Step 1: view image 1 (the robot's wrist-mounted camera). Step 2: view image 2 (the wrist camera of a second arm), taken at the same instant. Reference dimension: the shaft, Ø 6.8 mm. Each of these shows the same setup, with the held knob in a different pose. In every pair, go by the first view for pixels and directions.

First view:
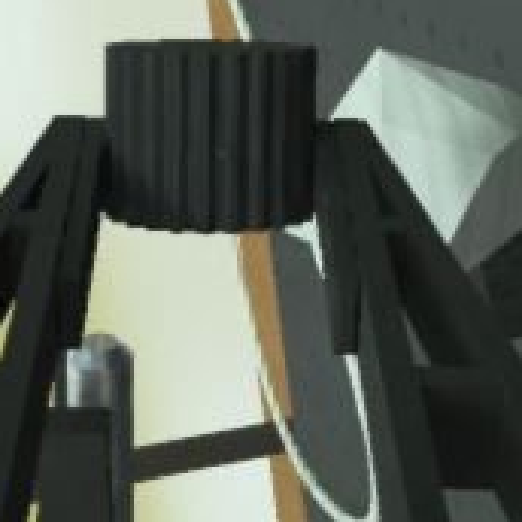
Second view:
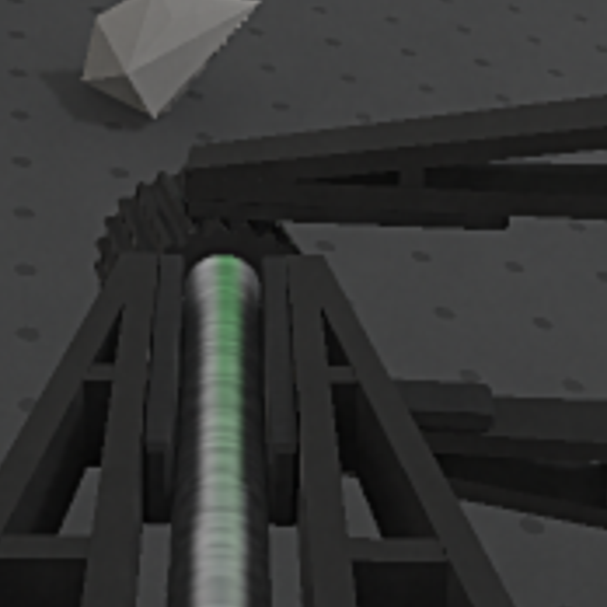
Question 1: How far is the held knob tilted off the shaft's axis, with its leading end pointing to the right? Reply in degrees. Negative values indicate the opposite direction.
0

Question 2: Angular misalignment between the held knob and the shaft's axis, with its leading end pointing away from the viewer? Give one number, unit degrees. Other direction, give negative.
-13

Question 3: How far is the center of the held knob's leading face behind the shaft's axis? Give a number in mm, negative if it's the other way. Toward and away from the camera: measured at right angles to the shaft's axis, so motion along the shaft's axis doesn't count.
-0.5

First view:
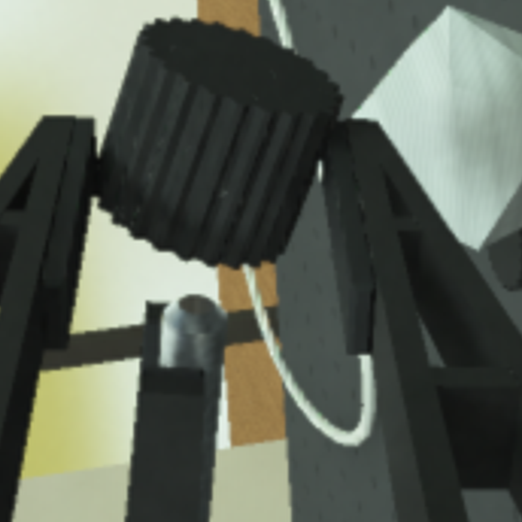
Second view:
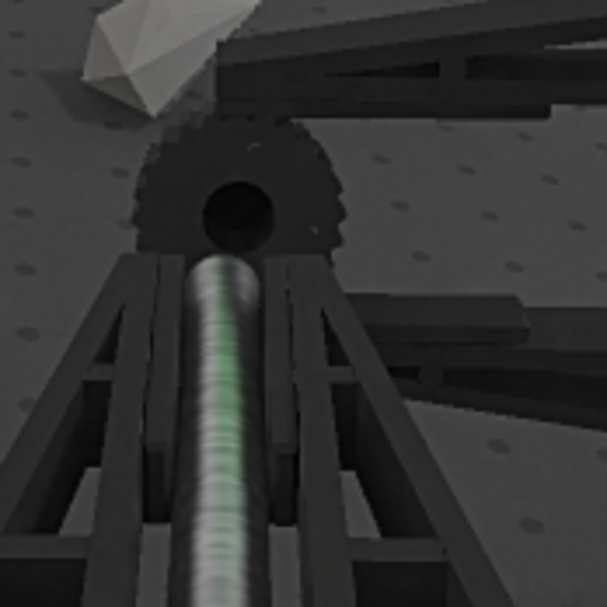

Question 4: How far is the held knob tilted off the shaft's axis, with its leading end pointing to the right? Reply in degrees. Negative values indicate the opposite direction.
-14

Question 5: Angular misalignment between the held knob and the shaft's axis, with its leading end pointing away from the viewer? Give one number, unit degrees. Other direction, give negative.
-1

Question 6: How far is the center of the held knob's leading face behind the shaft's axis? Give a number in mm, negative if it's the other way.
-1.6

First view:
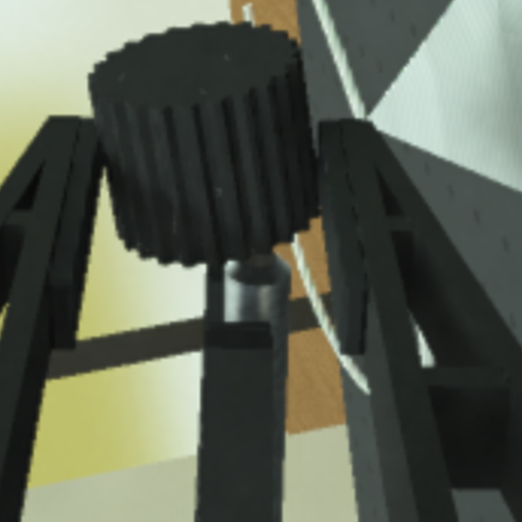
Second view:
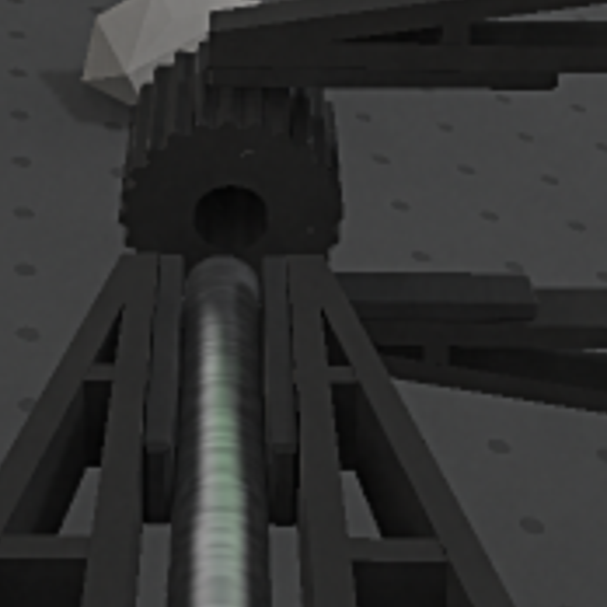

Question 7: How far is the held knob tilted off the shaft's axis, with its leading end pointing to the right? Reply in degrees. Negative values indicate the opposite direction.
9

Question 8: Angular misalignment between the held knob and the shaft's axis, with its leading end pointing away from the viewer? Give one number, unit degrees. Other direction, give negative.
1

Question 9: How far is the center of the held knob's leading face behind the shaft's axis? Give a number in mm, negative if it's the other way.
-0.8

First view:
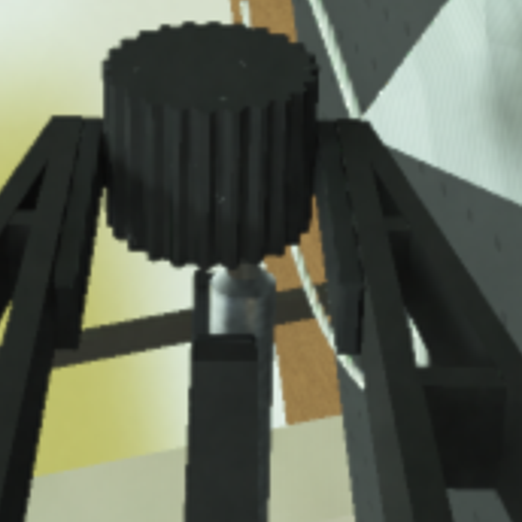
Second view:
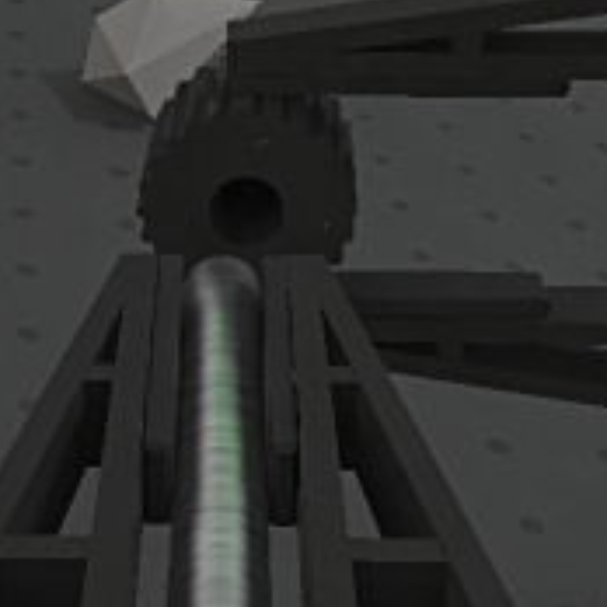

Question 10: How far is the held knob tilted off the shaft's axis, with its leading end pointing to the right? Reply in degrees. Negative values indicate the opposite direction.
0

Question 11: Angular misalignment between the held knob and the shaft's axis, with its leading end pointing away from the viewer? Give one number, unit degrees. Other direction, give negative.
3

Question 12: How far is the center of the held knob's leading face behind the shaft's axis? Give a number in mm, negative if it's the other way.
-2.3
